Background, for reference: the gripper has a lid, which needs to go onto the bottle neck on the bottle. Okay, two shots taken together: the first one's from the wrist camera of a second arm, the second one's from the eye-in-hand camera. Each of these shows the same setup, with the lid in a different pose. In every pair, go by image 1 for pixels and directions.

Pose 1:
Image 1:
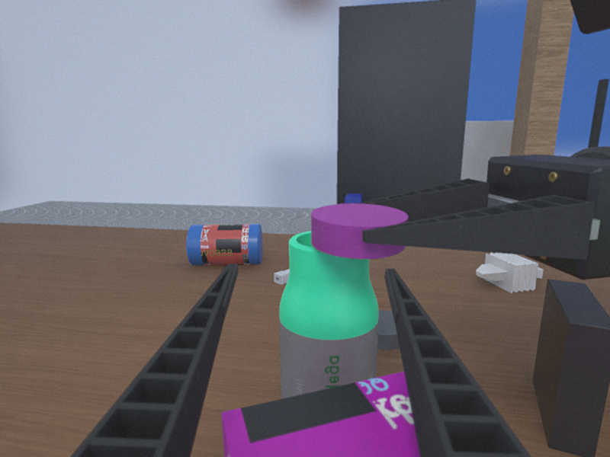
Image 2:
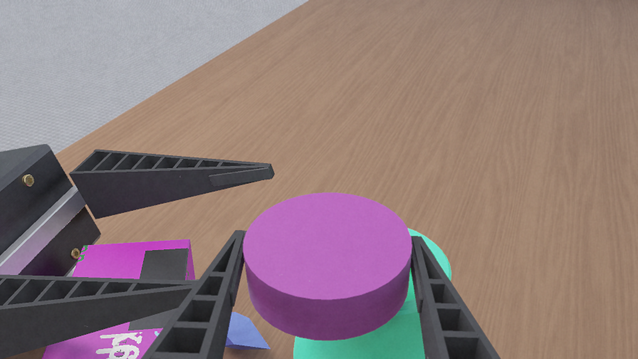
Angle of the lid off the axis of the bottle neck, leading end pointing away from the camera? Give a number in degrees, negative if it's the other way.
2.3
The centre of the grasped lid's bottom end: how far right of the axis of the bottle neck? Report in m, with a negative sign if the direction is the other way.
0.015
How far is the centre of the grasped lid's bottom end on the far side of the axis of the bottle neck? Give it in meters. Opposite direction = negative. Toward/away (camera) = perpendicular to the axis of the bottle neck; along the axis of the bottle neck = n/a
-0.013
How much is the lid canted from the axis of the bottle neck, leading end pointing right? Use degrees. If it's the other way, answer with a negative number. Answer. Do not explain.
-0.9
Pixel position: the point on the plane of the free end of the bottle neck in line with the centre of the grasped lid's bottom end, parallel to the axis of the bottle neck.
[357, 246]

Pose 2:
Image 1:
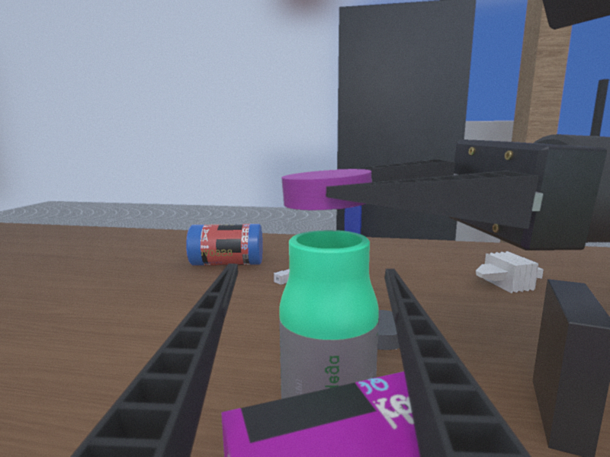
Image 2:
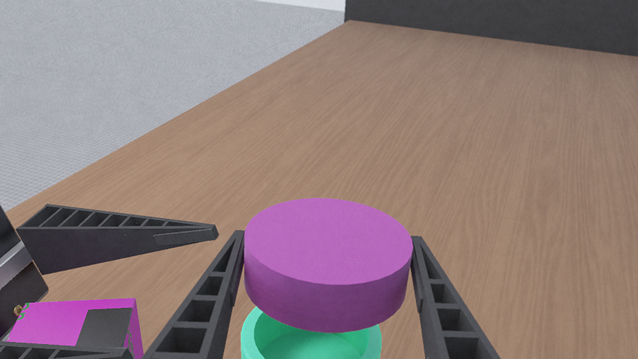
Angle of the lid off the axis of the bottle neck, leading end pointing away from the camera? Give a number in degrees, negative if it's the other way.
-0.5
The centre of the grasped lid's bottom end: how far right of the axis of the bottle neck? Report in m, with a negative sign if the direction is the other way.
-0.001
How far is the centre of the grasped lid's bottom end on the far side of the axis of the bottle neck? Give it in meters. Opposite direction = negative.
0.003
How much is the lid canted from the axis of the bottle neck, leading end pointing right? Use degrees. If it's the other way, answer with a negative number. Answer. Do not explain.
3.8
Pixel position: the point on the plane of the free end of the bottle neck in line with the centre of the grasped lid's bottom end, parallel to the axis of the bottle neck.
[327, 237]

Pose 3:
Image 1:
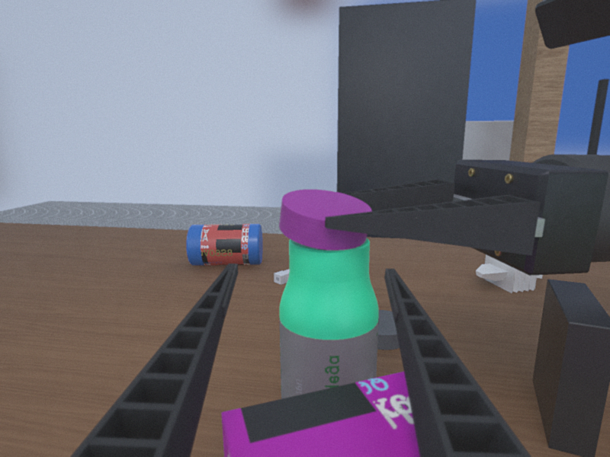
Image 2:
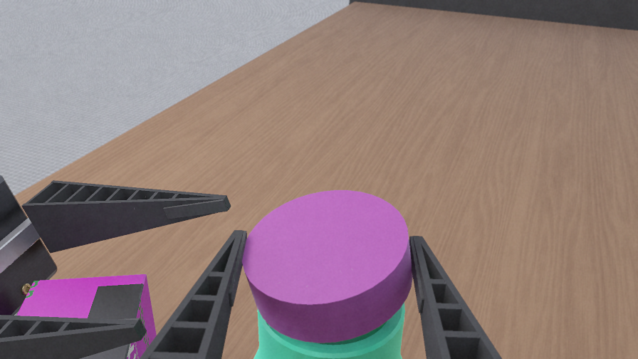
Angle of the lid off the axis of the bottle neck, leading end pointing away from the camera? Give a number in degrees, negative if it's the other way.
9.5
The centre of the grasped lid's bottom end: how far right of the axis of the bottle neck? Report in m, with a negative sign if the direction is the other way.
-0.004
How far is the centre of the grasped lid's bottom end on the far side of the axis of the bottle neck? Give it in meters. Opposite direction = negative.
-0.001
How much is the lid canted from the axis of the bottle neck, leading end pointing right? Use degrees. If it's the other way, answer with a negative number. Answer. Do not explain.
-8.2
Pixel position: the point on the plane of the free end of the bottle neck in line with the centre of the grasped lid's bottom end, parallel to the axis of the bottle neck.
[322, 239]

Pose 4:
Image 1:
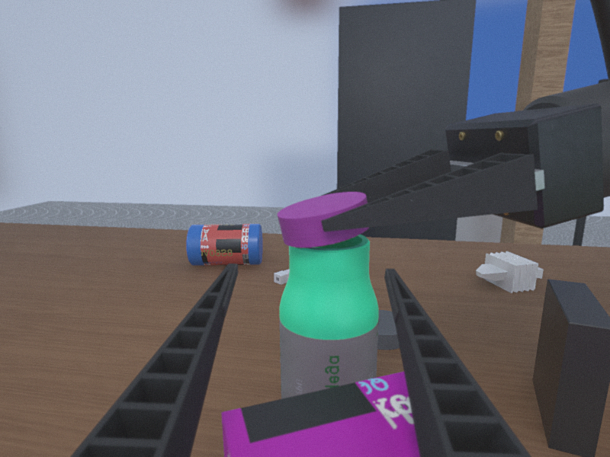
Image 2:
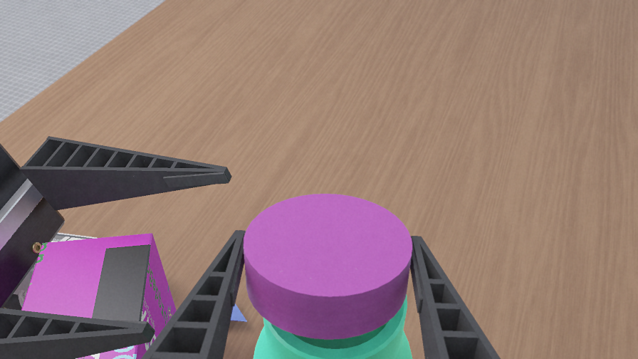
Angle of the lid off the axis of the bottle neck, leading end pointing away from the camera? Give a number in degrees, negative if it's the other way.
2.1
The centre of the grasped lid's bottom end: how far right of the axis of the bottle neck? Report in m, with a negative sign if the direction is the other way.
-0.001
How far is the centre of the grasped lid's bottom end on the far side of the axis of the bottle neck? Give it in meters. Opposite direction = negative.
-0.003
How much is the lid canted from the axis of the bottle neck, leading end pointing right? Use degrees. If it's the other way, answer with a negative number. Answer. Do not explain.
12.1
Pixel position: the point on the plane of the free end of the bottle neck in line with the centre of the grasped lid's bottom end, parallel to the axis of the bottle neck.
[326, 240]

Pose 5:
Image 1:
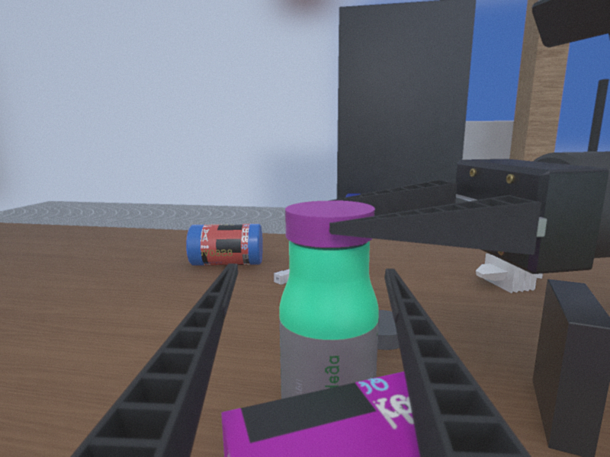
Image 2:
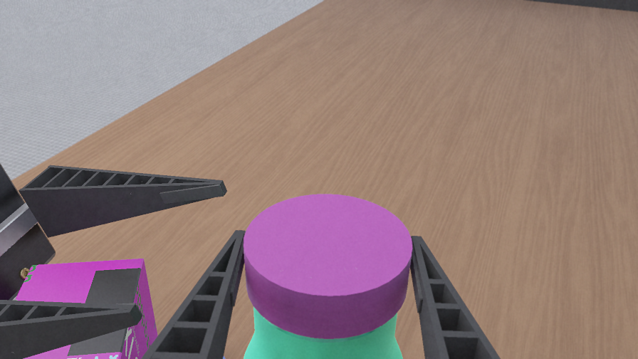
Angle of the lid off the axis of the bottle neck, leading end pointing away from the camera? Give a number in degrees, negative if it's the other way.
0.1
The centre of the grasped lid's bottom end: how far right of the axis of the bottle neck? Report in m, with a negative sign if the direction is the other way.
0.000
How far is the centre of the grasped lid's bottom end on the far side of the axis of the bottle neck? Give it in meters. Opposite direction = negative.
0.000
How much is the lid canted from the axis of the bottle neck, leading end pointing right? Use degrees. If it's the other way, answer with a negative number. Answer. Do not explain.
0.4
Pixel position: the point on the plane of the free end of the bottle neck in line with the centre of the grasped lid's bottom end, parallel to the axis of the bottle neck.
[329, 239]

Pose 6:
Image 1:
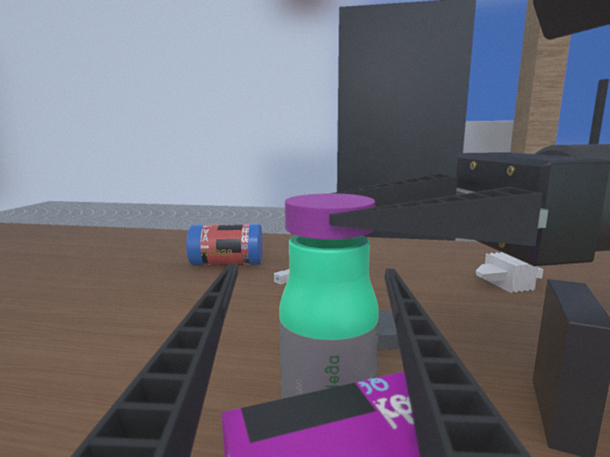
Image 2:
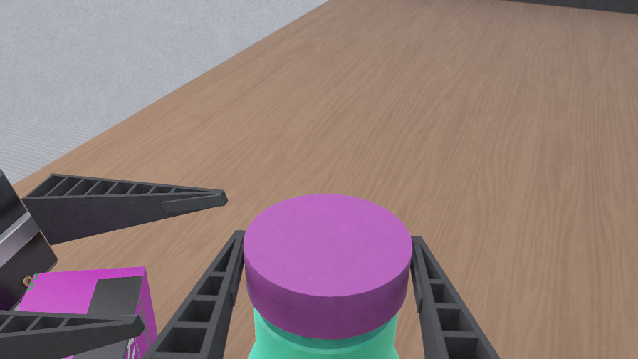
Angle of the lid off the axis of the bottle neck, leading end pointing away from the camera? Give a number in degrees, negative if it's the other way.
0.0
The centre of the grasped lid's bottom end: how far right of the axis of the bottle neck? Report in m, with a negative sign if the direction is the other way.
0.000
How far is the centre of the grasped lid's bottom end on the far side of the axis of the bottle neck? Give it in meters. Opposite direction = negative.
0.000
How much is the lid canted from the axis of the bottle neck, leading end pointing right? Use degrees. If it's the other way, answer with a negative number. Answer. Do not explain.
0.0
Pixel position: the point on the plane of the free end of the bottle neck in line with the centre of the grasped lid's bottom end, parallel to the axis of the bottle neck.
[329, 239]
